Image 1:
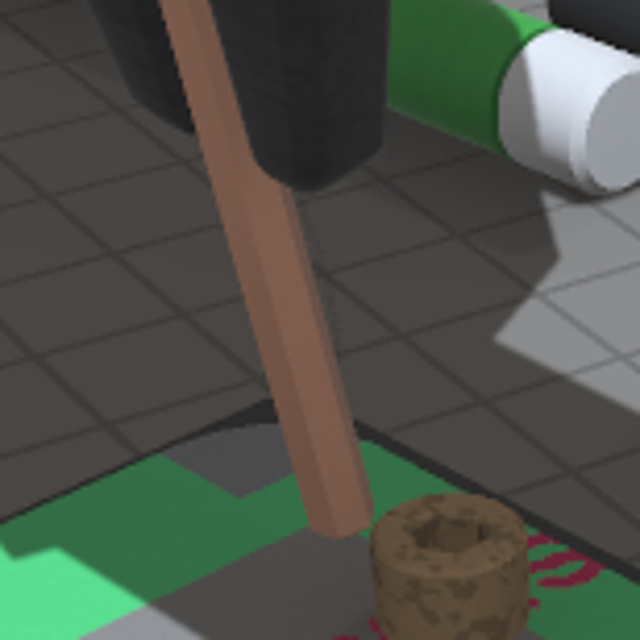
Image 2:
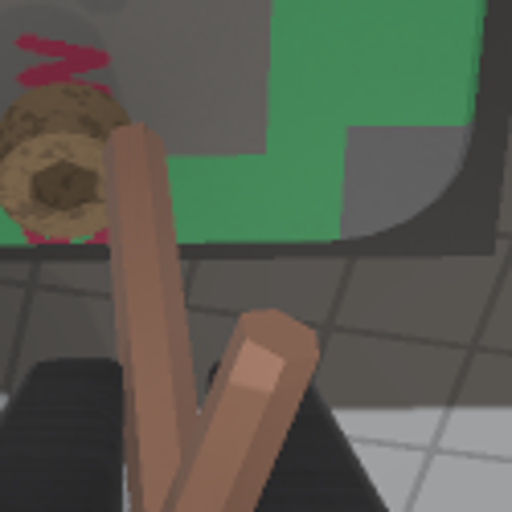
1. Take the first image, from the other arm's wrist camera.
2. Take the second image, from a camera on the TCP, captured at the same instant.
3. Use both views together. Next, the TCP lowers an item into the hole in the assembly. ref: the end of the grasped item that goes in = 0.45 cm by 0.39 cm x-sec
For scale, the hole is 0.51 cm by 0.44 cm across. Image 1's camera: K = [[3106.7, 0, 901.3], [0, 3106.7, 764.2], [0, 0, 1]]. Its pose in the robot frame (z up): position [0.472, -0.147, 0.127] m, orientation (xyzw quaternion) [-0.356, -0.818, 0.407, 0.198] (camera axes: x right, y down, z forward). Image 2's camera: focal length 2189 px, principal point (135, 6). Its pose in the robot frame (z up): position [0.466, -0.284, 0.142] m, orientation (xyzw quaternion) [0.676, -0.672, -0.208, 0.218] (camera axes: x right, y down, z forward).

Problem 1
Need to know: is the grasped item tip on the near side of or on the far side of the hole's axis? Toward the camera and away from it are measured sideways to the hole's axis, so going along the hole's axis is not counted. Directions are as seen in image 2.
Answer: Near side
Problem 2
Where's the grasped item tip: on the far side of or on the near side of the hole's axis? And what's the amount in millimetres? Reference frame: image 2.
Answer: Near side, 4.5 mm
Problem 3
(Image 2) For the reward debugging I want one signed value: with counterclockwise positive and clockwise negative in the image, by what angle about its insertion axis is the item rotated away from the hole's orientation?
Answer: -18.5°
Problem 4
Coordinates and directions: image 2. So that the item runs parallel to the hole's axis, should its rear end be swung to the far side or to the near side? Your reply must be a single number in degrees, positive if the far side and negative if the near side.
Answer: 9.2
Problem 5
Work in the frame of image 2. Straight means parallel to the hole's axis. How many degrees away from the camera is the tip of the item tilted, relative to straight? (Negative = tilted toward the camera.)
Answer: 9.2°
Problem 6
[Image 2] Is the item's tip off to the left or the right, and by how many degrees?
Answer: The left, 2.1°
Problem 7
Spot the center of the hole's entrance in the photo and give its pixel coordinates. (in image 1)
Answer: (448, 530)
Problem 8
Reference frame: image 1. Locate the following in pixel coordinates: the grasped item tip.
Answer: (344, 521)
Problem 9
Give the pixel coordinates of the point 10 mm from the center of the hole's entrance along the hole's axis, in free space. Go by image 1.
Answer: (440, 395)
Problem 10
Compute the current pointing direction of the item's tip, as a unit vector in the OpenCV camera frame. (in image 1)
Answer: [0.10, 0.74, 0.66]
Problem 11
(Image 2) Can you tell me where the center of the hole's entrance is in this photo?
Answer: (64, 190)
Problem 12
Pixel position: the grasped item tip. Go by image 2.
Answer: (133, 146)
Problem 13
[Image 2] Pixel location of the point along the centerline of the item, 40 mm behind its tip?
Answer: (168, 499)
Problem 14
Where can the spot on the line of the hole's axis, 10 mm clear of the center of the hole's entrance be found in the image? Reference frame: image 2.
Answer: (62, 282)
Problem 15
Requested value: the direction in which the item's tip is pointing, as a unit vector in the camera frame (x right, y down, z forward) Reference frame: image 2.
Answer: [-0.05, -0.44, 0.90]
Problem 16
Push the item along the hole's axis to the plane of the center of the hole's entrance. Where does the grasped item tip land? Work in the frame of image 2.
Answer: (133, 142)
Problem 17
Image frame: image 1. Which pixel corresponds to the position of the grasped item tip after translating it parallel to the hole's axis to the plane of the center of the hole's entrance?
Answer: (344, 527)
